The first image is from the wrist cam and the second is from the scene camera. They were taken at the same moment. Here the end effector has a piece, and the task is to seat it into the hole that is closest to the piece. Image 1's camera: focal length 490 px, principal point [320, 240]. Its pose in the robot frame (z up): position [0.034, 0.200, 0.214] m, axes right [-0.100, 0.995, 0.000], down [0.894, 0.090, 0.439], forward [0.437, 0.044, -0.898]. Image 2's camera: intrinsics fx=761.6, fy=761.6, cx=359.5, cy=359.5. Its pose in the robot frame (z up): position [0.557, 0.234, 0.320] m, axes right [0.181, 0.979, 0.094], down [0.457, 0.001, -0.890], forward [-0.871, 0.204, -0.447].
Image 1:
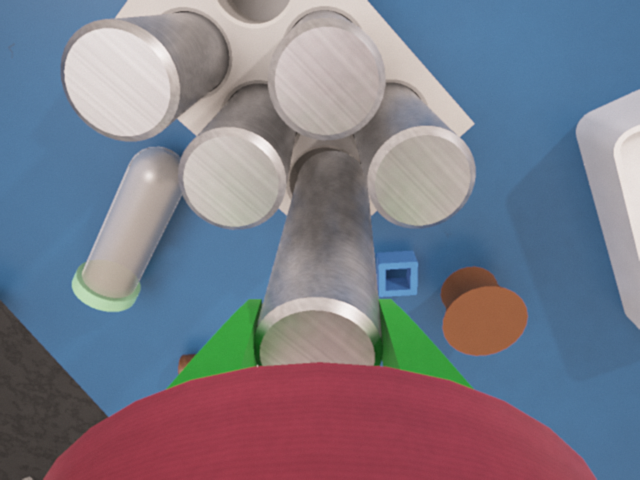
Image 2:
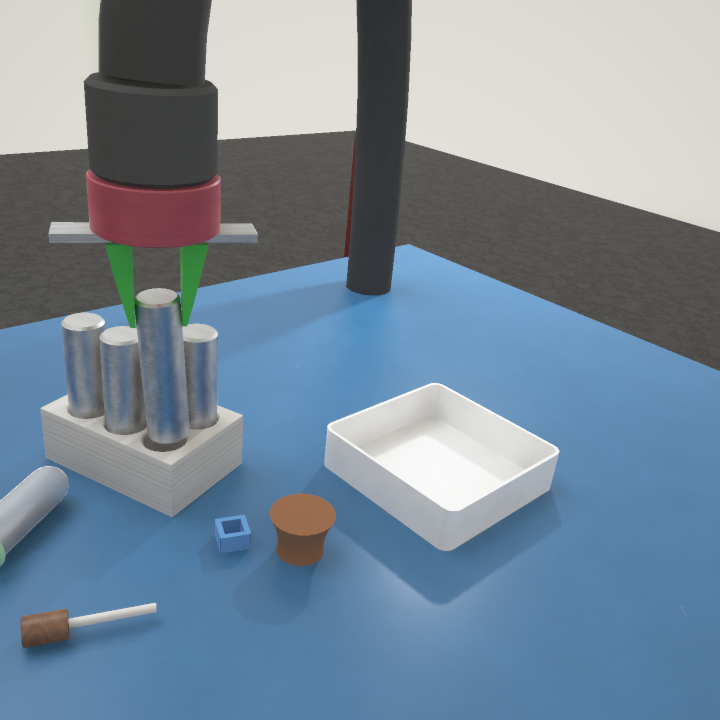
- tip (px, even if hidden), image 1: [332, 183]
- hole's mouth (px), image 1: [324, 183]
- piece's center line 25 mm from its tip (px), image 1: [330, 208]
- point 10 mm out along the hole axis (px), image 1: [324, 191]
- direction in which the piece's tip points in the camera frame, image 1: [0.05, -0.46, 0.89]
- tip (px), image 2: [168, 433]
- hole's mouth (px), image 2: [164, 438]
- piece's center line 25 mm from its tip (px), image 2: [166, 403]
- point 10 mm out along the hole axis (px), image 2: [164, 426]
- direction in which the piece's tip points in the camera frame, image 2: [-0.05, 0.88, 0.48]
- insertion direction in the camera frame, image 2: [-0.09, 0.89, 0.45]
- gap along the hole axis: 3 mm
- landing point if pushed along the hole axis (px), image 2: [169, 437]
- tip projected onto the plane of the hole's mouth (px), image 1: [332, 180]
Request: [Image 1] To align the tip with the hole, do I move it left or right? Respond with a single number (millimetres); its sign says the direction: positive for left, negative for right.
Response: 3
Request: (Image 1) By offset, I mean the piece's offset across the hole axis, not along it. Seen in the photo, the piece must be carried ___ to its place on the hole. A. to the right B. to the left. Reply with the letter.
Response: B
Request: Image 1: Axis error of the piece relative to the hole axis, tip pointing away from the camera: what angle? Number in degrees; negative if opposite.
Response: -1.2
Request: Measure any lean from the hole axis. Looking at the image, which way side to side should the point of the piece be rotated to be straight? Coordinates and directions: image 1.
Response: Left
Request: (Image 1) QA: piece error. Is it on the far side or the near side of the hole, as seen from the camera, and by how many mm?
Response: Near side, 1 mm
